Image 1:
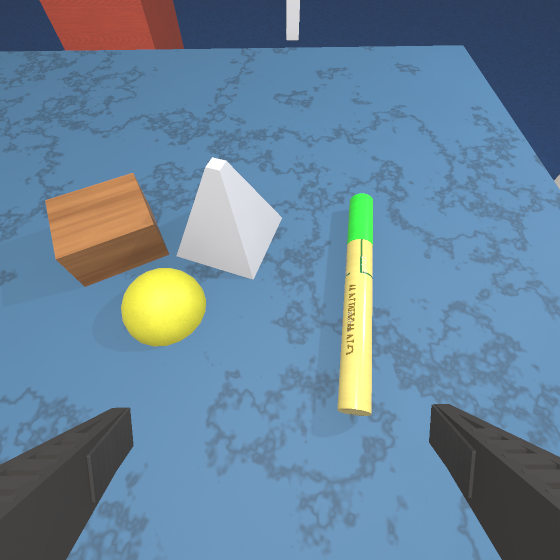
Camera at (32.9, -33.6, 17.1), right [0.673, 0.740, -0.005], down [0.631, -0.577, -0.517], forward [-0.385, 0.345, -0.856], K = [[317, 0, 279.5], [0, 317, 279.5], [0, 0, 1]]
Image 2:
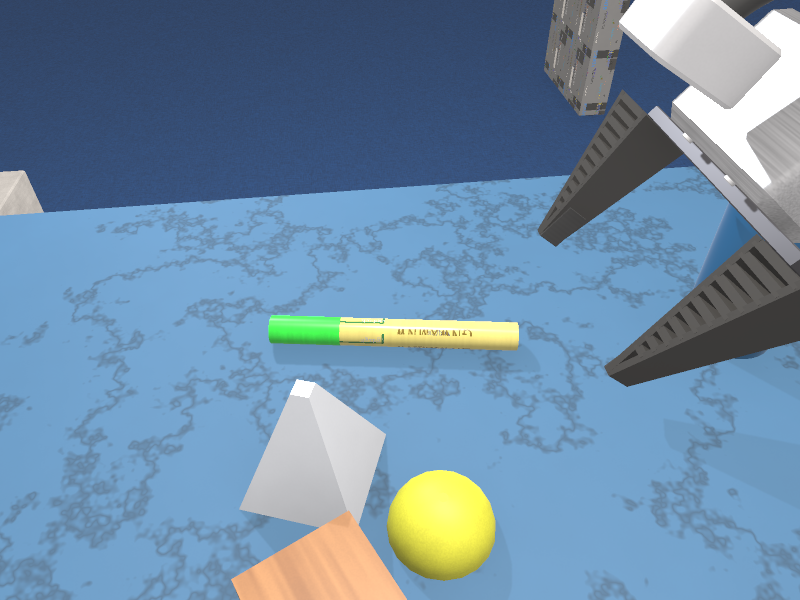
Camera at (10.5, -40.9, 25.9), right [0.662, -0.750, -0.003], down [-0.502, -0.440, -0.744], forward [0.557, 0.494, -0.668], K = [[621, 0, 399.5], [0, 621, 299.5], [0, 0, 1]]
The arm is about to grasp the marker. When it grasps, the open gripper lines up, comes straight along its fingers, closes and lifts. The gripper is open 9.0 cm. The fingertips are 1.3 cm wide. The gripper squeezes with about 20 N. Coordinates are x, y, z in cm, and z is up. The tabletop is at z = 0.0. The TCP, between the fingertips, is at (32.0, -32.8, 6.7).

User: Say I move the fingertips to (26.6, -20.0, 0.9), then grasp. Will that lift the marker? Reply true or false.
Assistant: true

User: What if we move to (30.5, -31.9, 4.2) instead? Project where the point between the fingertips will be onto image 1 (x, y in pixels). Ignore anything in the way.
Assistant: (272, 386)

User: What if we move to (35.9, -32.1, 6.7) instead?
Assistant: (403, 526)

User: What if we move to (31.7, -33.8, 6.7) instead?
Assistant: (247, 441)

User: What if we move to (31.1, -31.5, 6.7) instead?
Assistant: (291, 374)
